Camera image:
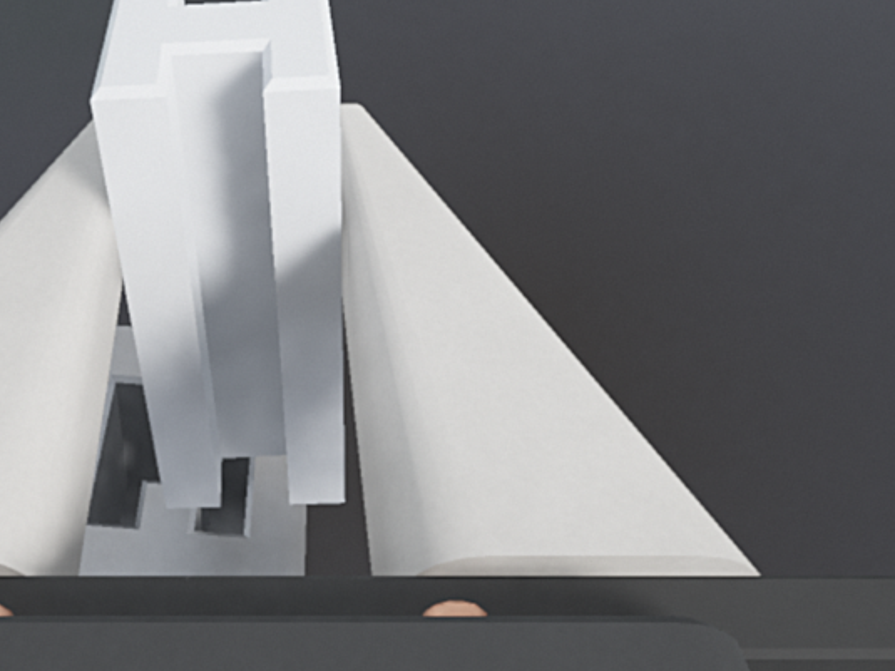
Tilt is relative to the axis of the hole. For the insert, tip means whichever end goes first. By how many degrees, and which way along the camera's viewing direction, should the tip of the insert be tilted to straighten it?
5° away from the camera

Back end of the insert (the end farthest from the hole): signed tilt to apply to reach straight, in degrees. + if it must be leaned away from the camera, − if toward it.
-5°

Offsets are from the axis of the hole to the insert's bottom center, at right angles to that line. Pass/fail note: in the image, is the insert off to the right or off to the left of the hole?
Off to the right

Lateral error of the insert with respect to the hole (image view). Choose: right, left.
Right

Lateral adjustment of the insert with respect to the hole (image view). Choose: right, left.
Left

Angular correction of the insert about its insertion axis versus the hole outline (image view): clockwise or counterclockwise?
clockwise

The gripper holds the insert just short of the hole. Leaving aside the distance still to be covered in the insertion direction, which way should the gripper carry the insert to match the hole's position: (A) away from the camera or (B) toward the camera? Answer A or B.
A

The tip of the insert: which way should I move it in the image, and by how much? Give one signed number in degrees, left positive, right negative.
4°
